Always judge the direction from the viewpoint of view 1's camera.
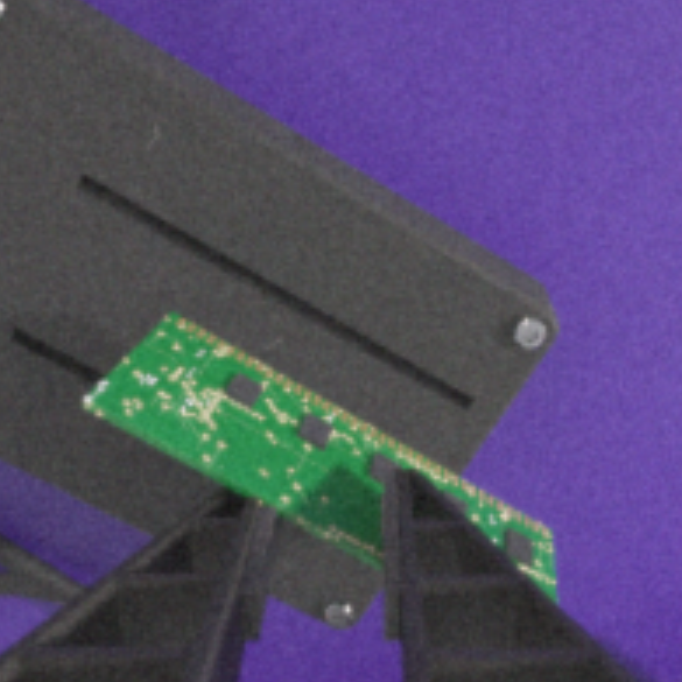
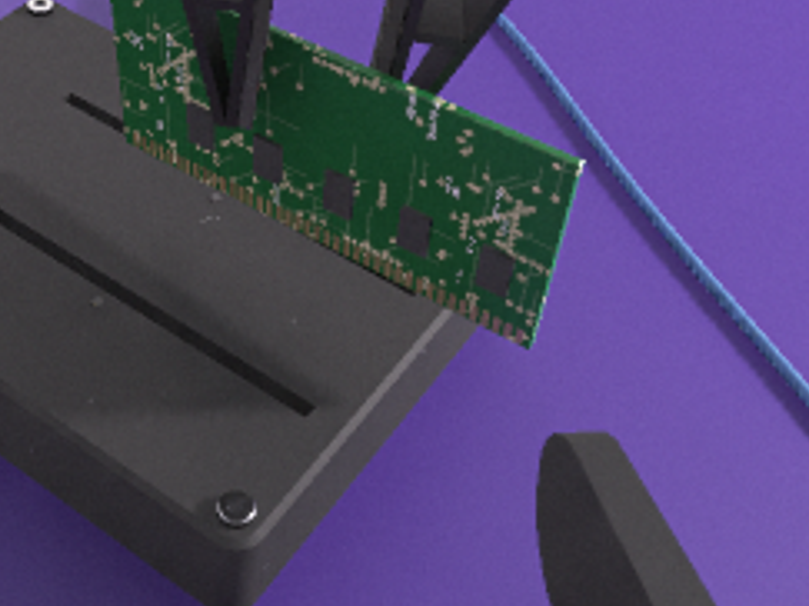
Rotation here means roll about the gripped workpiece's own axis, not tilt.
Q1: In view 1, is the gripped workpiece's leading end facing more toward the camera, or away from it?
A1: Away
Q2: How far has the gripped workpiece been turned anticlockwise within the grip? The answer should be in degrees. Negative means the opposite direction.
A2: -29
